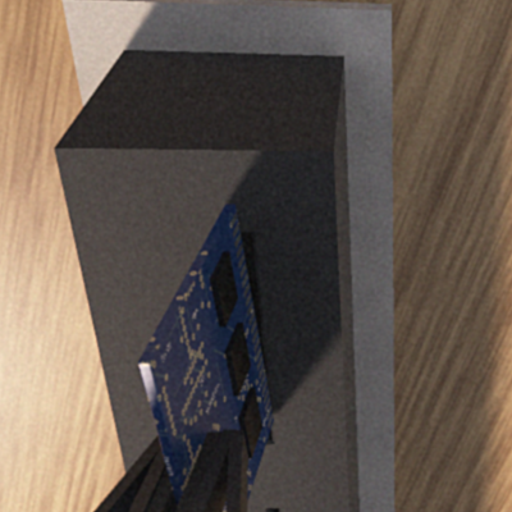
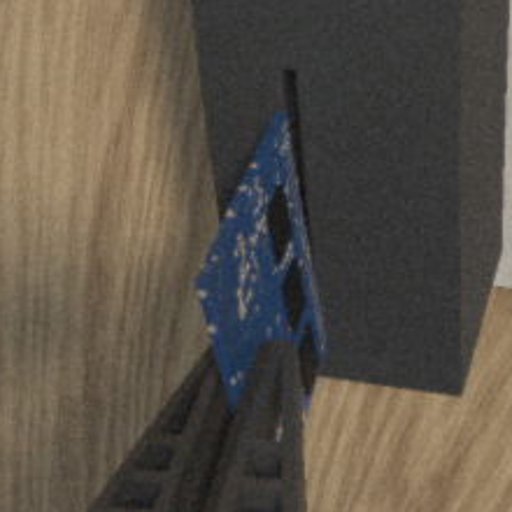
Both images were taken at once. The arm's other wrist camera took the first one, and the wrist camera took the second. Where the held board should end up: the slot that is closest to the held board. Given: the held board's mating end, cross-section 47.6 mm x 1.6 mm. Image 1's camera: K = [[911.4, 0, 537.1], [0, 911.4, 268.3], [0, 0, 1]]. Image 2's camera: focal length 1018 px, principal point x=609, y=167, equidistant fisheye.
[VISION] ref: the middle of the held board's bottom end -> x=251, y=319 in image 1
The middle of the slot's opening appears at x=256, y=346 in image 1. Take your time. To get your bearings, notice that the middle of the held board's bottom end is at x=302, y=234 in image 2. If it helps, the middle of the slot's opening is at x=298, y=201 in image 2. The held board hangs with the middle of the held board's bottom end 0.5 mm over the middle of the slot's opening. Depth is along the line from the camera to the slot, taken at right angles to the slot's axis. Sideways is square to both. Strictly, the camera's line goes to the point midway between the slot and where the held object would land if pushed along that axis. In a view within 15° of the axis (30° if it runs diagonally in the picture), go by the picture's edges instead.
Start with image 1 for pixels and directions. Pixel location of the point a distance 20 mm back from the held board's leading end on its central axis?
x=223, y=390
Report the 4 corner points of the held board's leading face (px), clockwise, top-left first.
x=226, y=205, x=235, y=205, x=273, y=417, x=265, y=417
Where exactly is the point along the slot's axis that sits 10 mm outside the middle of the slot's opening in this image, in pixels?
x=250, y=380
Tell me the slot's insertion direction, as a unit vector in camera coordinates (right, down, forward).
[-0.14, -0.53, 0.83]
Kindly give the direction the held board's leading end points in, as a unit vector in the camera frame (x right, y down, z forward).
[-0.03, -0.53, 0.85]
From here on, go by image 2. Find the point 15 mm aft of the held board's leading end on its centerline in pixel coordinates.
x=283, y=290
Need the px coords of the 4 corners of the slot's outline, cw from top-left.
x=280, y=70, x=293, y=72, x=317, y=313, x=305, y=312
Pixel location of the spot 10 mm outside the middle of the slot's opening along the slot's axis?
x=278, y=235
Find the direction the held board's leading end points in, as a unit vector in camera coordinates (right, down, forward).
[-0.03, -0.53, 0.85]
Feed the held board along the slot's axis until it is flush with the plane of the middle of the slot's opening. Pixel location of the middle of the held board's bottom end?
x=303, y=233
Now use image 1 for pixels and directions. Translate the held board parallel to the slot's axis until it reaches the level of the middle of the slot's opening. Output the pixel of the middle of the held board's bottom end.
x=252, y=317
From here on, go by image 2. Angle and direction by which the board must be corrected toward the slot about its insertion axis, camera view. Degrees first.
4° clockwise
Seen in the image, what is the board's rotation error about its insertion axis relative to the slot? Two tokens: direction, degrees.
anticlockwise 4
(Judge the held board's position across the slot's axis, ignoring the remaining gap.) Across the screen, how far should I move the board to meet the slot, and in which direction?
3.4 mm to the left
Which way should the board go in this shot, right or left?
It should go left.
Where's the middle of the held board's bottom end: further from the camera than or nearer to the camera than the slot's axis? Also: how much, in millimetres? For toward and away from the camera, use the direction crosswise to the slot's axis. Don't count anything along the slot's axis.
5.4 mm further
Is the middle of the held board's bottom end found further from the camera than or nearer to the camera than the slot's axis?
Further
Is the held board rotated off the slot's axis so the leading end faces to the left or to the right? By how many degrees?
6° left
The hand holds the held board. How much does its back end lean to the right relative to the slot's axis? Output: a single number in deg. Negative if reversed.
6
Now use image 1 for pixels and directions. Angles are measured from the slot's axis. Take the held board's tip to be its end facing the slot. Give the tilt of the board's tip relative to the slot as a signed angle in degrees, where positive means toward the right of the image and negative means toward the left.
+6°
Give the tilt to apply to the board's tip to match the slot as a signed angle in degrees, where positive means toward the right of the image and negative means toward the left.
-6°
